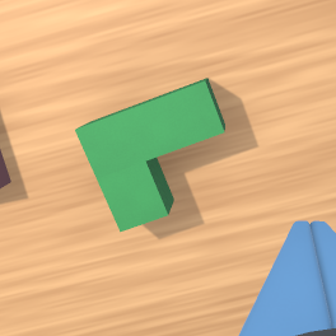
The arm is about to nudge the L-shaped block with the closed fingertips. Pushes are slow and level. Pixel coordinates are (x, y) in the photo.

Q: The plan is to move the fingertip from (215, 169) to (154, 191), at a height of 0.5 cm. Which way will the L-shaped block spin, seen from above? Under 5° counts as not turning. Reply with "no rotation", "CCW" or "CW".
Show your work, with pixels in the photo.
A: In the photo, it goes mostly left.
The center of mass is at (148, 146). Projected to the push's height, it's at (151, 143).
The push's line passes below the center of mass.
Pushing left, below the center of mass, turns it clockwise.
Answer: CW
